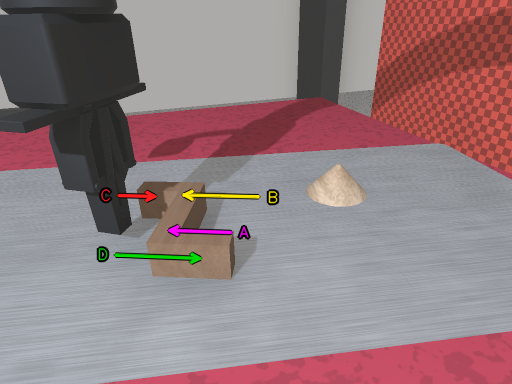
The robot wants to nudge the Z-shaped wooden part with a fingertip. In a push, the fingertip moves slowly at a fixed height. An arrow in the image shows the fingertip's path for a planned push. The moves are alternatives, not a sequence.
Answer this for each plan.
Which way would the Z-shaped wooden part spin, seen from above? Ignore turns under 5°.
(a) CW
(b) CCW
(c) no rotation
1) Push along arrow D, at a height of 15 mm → b
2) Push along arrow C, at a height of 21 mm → a
